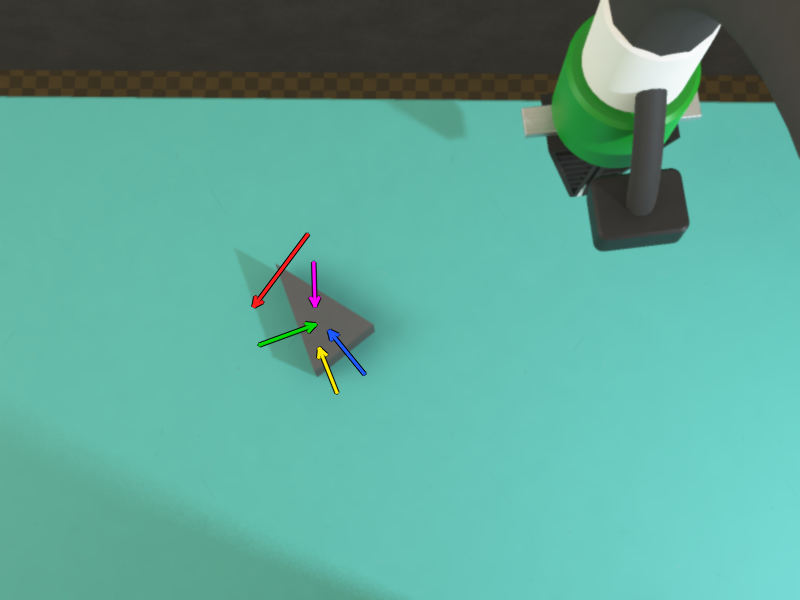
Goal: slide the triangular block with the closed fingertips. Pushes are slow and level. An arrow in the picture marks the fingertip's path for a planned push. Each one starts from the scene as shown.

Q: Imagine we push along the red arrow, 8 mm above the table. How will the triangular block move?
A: It slides, and turns counterclockwise by about 40° (seen from above).

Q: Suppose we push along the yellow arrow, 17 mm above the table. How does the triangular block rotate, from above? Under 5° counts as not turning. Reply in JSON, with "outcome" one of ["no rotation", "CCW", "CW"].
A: {"outcome": "CW"}

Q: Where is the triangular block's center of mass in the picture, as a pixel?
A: (322, 323)
